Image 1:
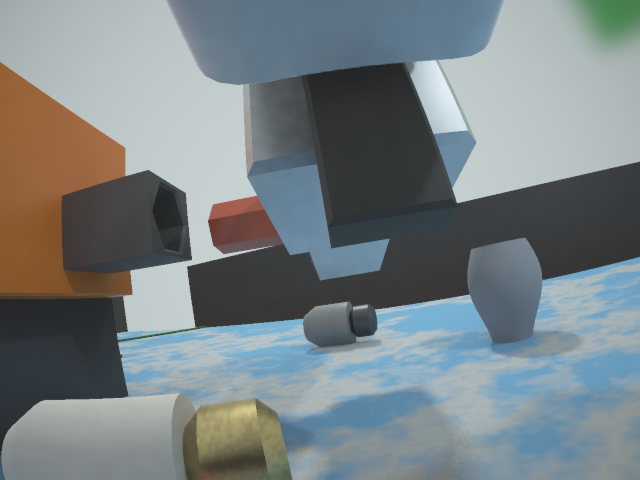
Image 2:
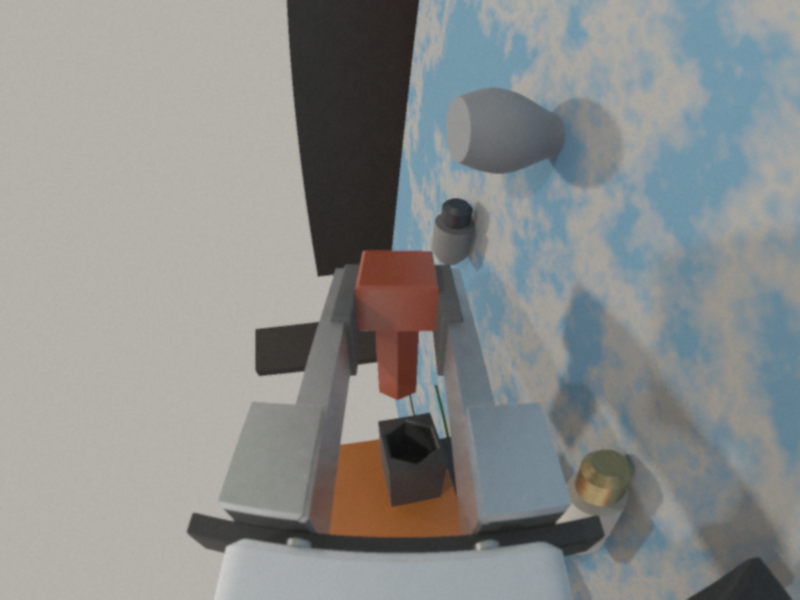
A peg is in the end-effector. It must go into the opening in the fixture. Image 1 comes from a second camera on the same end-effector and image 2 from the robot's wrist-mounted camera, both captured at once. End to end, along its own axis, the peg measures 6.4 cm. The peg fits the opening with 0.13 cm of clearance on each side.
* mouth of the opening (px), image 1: (171,218)
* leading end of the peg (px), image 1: (216,229)
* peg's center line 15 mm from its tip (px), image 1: (253,223)
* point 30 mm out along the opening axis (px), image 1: (261,201)
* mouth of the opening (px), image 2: (411,441)
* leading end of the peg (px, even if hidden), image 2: (397,385)
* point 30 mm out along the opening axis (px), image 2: (412,396)
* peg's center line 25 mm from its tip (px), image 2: (397,346)
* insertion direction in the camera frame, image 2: [0.00, 0.84, 0.54]
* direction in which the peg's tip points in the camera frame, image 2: [0.00, 0.83, 0.56]
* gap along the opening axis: 5.5 mm
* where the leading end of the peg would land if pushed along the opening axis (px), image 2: (397,392)
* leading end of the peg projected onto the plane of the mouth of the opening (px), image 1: (203,232)
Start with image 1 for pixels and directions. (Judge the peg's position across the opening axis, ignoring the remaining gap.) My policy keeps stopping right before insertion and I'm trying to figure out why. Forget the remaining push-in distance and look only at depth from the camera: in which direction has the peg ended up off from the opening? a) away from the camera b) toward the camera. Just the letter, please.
a
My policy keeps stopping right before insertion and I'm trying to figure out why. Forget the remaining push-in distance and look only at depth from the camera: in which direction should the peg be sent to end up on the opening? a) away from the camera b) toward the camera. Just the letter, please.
b
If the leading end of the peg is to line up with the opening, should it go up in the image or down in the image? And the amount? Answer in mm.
6.8 mm up
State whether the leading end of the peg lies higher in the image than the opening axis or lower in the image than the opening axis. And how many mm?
6.8 mm lower
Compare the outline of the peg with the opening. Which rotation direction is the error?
Clockwise
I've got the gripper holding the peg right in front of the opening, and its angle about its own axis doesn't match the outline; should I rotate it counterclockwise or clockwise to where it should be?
Rotate it 12° counterclockwise.
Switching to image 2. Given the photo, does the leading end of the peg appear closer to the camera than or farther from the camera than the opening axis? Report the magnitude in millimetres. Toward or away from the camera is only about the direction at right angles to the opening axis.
28.2 mm farther
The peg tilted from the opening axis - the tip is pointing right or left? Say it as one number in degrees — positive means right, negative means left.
0
